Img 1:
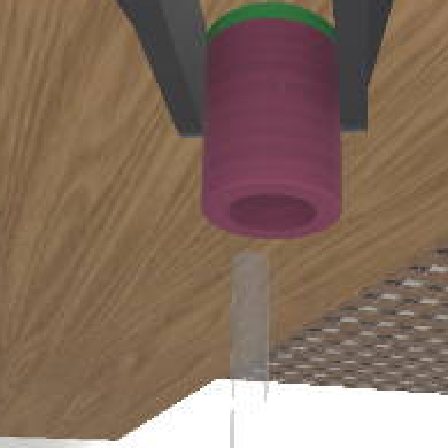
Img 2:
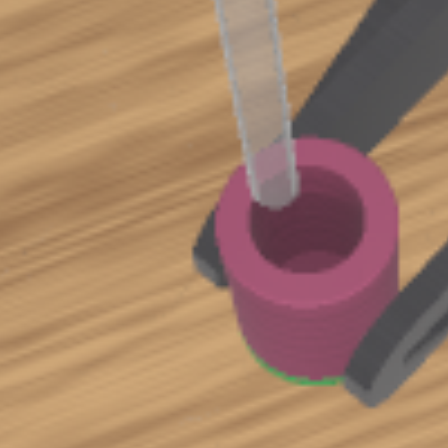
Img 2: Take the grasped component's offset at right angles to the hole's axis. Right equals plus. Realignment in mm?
4 mm
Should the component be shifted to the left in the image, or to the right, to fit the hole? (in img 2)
It should be shifted to the right.
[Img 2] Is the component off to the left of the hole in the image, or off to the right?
It's off to the left.
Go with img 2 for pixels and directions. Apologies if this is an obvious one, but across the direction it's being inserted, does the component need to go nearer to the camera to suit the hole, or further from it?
nearer
